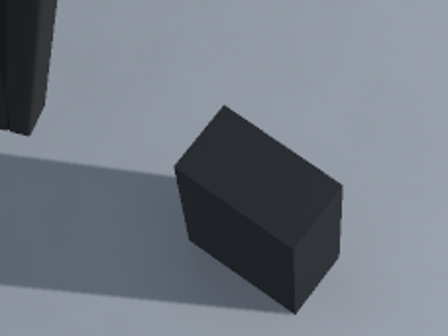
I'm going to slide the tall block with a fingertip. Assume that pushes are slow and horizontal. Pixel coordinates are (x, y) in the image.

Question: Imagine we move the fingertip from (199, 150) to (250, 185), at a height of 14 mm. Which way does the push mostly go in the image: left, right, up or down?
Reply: right

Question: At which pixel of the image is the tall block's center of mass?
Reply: (261, 214)

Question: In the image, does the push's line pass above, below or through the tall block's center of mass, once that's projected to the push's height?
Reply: Above it

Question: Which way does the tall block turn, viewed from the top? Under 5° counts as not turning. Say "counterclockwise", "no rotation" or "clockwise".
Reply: clockwise
